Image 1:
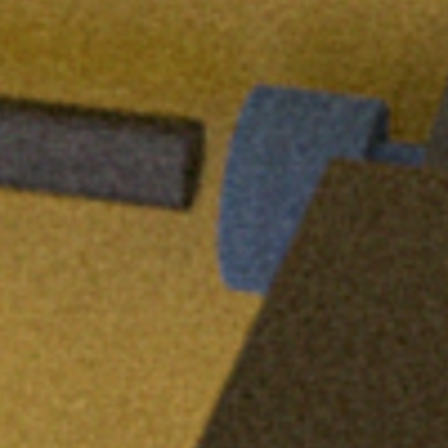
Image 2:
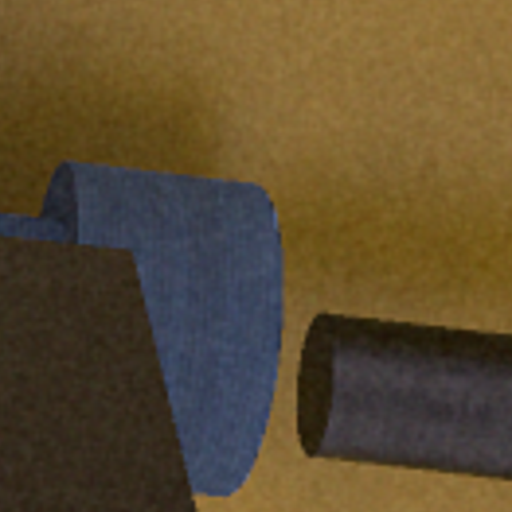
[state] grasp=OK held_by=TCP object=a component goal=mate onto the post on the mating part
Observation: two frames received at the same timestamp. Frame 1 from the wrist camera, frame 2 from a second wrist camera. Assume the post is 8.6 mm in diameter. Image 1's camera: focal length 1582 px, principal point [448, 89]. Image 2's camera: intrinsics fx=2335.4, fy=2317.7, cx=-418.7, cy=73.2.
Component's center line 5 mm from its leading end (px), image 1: [298, 193]
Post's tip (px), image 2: [314, 384]
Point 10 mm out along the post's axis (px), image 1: [303, 179]
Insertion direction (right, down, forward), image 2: [0.99, 0.11, -0.07]
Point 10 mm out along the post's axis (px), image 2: [144, 364]
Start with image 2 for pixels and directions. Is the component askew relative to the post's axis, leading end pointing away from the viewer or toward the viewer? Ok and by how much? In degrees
Away, 1°
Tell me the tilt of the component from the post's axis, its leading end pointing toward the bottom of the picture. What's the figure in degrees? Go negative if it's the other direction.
0
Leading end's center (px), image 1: [244, 186]
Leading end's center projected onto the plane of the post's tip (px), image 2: [317, 348]
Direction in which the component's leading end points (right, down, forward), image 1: [-0.99, -0.13, 0.09]
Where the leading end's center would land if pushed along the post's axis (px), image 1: [196, 180]
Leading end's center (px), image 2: [241, 339]
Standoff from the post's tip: 4.5 mm
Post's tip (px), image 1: [194, 165]
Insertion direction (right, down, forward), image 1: [-0.99, -0.12, 0.09]
